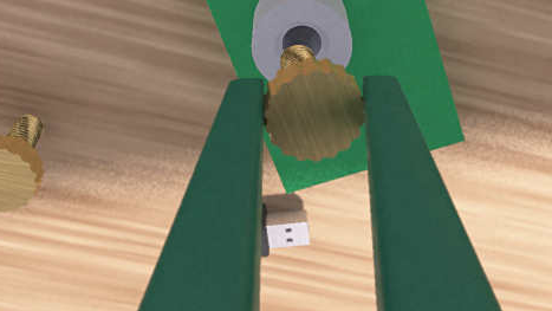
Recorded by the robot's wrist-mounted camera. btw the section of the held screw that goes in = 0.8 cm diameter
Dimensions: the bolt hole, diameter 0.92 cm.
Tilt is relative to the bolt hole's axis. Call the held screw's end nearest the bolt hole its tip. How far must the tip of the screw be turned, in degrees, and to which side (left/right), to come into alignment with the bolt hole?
7 degrees, right
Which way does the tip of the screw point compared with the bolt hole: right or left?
Left
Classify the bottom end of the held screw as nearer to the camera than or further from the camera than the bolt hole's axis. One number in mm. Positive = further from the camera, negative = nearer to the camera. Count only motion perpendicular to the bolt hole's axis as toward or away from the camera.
-1
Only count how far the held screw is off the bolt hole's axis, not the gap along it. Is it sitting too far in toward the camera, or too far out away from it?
Too far in toward the camera
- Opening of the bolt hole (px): (302, 46)
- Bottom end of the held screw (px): (297, 60)
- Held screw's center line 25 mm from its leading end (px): (315, 115)
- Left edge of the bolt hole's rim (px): (282, 47)
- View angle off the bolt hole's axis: 25 degrees
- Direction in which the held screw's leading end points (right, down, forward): [-0.16, -0.37, 0.92]
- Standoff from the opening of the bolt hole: 10 mm
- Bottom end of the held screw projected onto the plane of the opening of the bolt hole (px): (296, 42)
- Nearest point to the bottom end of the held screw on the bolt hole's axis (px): (303, 65)
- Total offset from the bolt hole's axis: 2 mm
